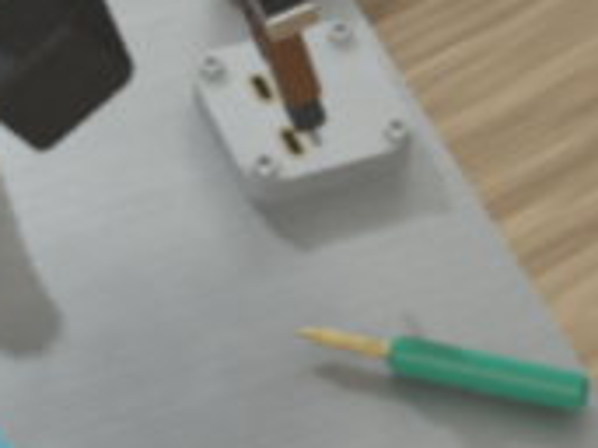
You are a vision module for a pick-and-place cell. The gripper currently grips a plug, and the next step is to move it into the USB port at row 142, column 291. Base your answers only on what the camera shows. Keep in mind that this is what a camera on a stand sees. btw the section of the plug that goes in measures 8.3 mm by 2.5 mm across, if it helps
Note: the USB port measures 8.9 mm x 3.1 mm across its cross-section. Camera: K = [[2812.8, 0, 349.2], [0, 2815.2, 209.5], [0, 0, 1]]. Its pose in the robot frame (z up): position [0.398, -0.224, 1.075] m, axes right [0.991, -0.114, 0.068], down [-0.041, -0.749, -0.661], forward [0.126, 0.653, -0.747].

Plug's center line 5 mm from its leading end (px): (308, 122)

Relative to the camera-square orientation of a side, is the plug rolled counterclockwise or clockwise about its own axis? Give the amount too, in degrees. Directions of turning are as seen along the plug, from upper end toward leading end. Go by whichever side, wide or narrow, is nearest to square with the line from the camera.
Can't tell exactly from this view: probably between 0 degrees and 33 degrees counterclockwise. A closer look or another angle would help.

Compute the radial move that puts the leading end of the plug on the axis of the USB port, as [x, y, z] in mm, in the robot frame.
[-3.3, 12.3, 0.0]
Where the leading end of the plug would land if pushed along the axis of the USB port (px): (310, 179)
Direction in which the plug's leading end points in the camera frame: [0.24, 0.68, 0.69]

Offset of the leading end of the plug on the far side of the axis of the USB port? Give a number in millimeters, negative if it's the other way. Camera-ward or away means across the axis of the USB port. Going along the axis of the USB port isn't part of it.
-11.6

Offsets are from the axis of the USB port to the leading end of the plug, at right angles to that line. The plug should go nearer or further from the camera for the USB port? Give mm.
Further, 11.6 mm.

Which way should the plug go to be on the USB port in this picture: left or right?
left

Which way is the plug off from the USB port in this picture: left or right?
right

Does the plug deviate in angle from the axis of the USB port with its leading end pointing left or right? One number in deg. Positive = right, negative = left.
18
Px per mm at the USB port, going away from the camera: 3.0
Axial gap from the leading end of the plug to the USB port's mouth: 15.0 mm
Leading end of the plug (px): (314, 137)

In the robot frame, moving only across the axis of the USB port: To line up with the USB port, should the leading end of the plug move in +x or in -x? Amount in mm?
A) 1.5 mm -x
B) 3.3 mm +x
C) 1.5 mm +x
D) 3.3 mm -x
D

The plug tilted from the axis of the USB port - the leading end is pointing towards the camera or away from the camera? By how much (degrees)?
Hard to tell from this view: somewhere between 15 degrees towards and 14 degrees away. A closer look or another angle would help.

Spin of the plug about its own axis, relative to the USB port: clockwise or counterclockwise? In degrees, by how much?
Hard to tell from this view: probably between 14 degrees clockwise and 19 degrees counterclockwise. A closer look or another angle would help.

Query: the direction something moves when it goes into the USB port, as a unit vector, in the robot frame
[0.00, 0.00, -1.00]
